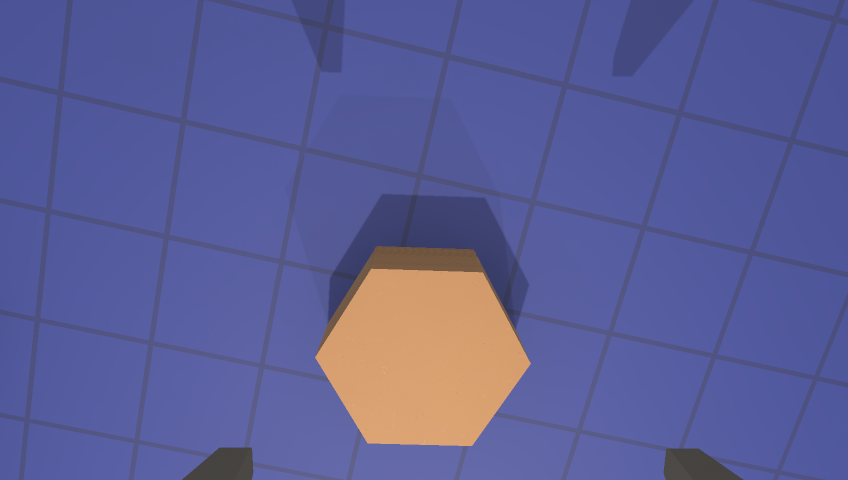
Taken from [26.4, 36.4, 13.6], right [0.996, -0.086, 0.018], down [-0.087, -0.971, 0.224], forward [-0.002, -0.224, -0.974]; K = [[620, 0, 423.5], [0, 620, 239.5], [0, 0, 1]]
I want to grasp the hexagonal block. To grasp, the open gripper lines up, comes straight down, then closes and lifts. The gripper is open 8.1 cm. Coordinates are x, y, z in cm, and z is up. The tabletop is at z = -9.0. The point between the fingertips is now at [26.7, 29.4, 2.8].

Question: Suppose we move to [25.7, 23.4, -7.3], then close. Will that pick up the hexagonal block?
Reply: No

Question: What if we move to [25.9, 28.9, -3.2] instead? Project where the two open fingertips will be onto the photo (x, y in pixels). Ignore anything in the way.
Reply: [277, 360] and [554, 362]
